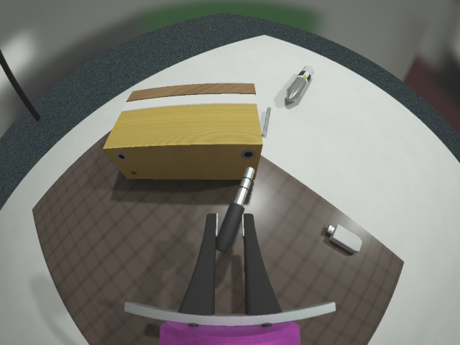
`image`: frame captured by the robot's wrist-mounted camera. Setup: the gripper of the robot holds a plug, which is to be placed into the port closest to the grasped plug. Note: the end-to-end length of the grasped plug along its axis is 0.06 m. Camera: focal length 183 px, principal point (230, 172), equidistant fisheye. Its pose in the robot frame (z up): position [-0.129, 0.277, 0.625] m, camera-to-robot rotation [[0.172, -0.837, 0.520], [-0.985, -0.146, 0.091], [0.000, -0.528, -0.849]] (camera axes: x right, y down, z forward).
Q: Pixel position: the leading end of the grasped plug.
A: (250, 168)
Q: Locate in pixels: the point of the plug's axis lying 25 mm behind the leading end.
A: (239, 199)
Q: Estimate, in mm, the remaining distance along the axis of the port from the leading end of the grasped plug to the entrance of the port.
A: 14.3 mm
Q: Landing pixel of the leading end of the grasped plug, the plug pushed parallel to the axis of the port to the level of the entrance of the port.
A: (249, 152)
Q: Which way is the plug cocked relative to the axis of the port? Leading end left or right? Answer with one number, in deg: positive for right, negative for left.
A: 20
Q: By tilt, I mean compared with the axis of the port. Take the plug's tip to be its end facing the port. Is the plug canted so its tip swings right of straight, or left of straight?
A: Right
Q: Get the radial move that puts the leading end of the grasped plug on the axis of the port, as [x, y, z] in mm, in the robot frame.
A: [-0.1, 0.7, -2.0]
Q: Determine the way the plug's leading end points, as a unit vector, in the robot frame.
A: [0.98, -0.17, 0.01]
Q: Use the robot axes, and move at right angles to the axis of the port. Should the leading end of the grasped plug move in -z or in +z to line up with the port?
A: -z
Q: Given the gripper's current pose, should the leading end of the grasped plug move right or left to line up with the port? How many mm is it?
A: 1.0 mm left
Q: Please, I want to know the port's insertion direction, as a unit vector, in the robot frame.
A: [0.99, 0.17, 0.00]
